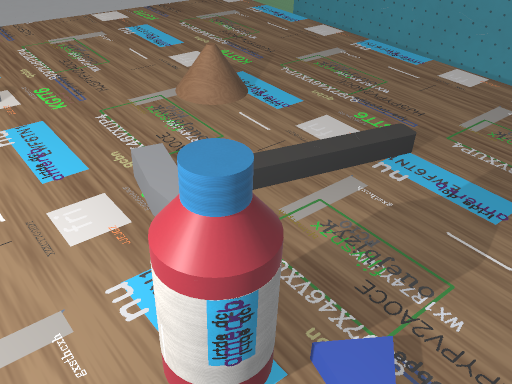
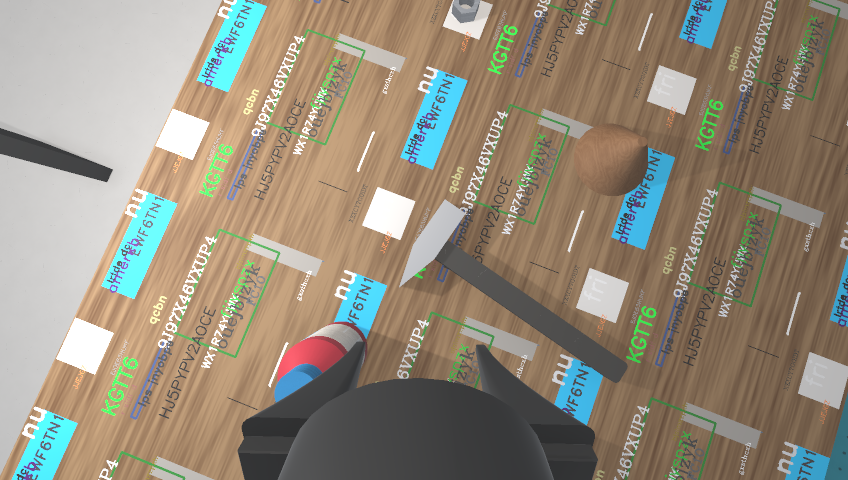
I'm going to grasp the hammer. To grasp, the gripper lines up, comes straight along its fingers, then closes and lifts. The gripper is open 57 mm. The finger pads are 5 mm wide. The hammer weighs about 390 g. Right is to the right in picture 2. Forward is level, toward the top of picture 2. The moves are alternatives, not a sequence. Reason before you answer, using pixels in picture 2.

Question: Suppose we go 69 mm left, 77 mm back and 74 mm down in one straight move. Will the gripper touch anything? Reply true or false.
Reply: Path of the gripper's tip: (420, 346) to (326, 430)
Height above the table: 162 mm to 89 mm
After 81 mm, a finger hits the bottle at (308, 407).
Answer: true

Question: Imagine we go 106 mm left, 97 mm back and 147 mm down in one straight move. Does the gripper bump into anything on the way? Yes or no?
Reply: Path of the gripper's tip: (420, 346) to (308, 414)
Height above the table: 162 mm to 15 mm
After 69 mm, a finger hits the bottle at (315, 383).
Answer: Yes

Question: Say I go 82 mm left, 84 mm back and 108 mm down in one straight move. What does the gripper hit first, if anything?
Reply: Path of the gripper's tip: (420, 346) to (321, 419)
Height above the table: 162 mm to 54 mm
After 70 mm, a finger hits the bottle at (317, 388).
Answer: The bottle
